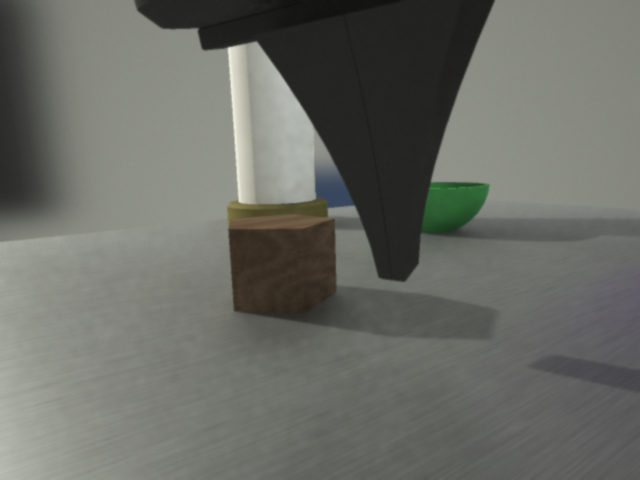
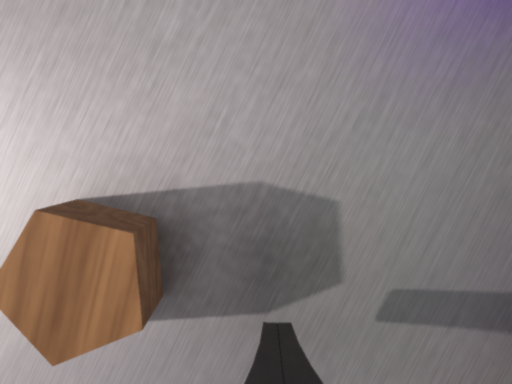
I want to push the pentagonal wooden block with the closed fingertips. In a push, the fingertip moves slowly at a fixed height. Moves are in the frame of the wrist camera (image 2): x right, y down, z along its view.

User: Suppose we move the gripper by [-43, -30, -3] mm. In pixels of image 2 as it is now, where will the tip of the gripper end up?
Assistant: [132, 239]

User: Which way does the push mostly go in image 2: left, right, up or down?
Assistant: left

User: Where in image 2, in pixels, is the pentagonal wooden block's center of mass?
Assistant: [89, 272]

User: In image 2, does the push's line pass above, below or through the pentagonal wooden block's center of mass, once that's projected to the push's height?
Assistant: Above it

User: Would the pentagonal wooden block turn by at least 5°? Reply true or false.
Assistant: true

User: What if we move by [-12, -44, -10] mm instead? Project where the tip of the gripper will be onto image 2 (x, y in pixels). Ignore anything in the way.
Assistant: [235, 190]
